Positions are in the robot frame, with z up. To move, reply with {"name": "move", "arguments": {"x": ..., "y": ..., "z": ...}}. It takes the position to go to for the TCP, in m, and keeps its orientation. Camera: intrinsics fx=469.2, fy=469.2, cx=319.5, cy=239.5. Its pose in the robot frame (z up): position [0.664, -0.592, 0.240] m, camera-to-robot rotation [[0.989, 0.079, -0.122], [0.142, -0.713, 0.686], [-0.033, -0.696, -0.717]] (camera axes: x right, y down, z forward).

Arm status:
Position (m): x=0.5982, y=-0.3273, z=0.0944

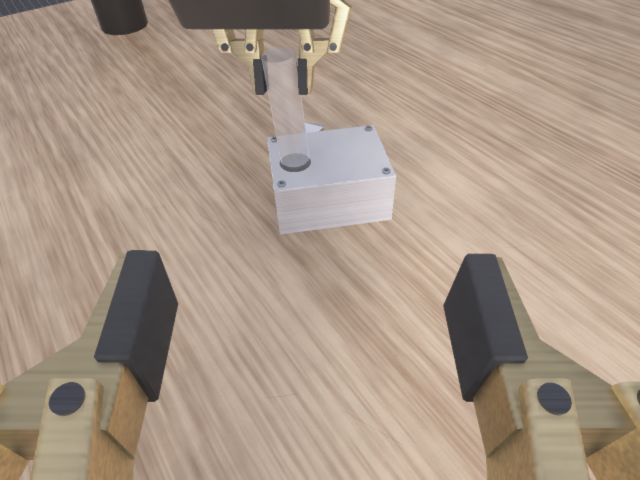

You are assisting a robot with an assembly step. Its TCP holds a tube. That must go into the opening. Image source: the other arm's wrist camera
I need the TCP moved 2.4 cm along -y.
{"name": "move", "arguments": {"x": 0.5982, "y": -0.3513, "z": 0.0944}}
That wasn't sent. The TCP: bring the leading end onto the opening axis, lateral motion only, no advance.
{"name": "move", "arguments": {"x": 0.5982, "y": -0.3283, "z": 0.0944}}
